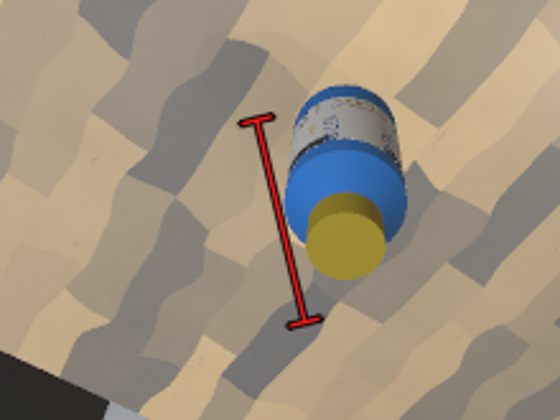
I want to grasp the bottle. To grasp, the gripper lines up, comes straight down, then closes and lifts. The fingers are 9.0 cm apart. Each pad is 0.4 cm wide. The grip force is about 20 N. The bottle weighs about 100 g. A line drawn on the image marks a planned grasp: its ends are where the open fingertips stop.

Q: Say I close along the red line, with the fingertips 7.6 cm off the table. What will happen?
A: The fingers miss it, and close on air.
